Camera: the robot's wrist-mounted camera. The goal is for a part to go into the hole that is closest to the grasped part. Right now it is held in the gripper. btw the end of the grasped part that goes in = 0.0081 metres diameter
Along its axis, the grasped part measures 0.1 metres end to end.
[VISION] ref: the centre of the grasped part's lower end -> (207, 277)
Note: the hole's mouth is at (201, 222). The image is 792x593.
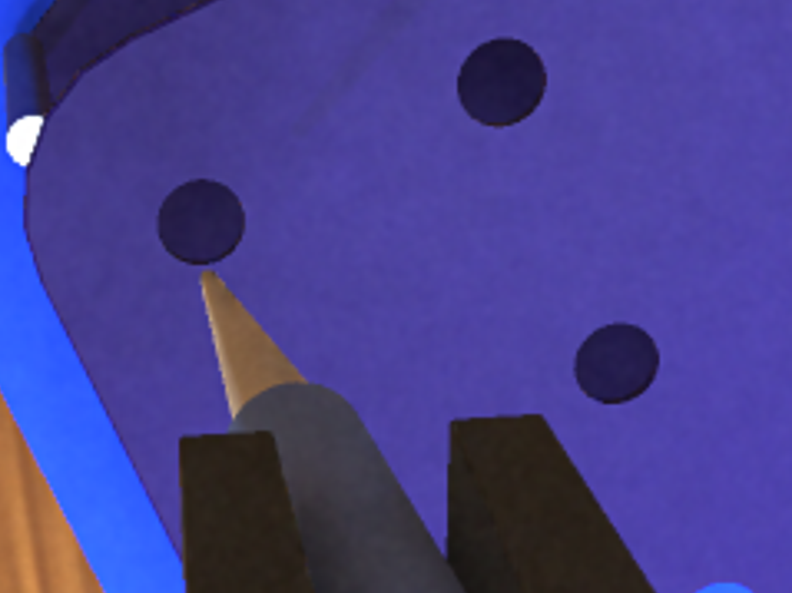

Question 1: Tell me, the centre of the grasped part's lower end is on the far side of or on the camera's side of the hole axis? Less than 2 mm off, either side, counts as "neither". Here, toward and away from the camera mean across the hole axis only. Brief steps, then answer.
Tip at (207, 277), hole at (201, 222)
Gap along the axis ≈ 8.7 mm
Pushed straight in, it lands at (199, 252)
Its miss has a component of 27.8 px away from the camera
Scale that way ≈ 9.57 px/mm
Offset = 27.8 / 9.57 = 2.9 mm
So: far side
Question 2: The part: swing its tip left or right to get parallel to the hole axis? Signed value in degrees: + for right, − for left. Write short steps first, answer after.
Tip at (207, 277)
50 mm back along its center line: (298, 458)
If it were straight, that would be at (271, 463)
The difference has a component of 27.4 px right
At about 13.2 px/mm, that's 27.4 / 13.2 = 2.1 mm
Its tail end leans asin(2.1 / 50) = 2° that way, so its tip points left
So: 2
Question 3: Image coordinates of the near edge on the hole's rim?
(187, 182)
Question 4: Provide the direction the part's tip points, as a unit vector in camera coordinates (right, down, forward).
[-0.09, -0.33, 0.94]
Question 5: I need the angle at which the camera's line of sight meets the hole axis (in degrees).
16°
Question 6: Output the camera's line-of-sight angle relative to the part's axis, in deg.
18°
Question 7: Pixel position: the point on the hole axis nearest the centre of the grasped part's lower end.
(209, 246)
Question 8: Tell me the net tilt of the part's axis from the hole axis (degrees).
2°
